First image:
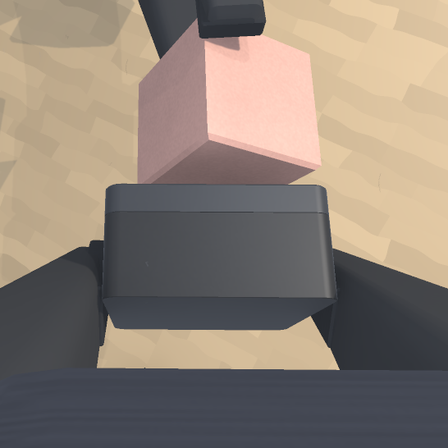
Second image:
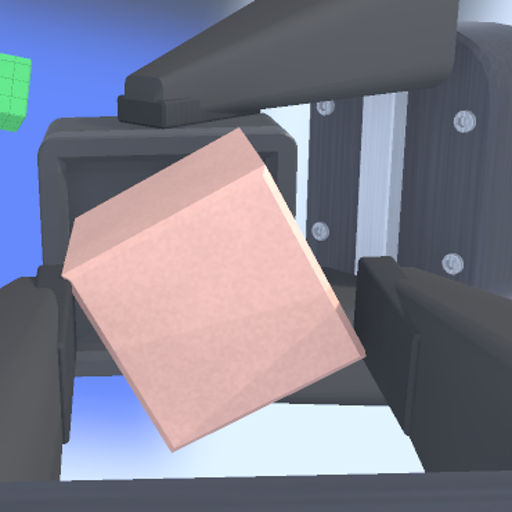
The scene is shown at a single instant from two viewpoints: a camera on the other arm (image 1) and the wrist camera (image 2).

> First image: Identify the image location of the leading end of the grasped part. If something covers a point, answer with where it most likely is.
(225, 180)
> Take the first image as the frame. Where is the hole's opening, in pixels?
(206, 220)
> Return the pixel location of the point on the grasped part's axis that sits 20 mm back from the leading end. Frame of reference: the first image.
(222, 109)
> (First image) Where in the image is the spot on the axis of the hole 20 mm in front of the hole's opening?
(204, 147)
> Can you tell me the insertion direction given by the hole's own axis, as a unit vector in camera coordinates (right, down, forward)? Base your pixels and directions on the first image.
[-0.01, 0.95, -0.30]
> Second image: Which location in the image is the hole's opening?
(168, 259)
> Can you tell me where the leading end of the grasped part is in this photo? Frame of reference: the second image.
(200, 249)
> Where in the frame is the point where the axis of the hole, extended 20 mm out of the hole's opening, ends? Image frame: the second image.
(175, 296)
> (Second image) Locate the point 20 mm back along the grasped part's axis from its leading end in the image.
(209, 287)
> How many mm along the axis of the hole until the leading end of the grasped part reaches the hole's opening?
8.6 mm
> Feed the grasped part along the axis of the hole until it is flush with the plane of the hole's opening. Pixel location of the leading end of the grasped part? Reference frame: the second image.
(195, 236)
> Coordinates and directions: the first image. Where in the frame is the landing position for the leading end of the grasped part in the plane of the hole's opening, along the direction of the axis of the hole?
(226, 213)
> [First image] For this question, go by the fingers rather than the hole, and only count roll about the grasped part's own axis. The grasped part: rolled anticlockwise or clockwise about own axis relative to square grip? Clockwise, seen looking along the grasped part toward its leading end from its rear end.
Anticlockwise
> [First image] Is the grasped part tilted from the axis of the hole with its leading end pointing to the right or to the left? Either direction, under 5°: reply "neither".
neither
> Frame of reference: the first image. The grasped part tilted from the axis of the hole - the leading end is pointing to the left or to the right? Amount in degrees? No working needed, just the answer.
0°
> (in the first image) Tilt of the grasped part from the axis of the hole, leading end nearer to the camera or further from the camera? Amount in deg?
1° nearer
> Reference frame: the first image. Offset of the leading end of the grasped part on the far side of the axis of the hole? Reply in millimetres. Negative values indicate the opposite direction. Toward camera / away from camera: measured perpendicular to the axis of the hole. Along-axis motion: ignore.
-4.5
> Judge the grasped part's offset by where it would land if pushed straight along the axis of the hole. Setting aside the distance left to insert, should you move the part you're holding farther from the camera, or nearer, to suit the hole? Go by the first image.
Farther
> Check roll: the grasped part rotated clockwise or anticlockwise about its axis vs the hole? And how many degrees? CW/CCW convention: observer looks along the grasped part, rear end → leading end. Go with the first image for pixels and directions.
28° anticlockwise
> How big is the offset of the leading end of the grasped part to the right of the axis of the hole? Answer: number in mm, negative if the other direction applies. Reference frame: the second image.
6.0
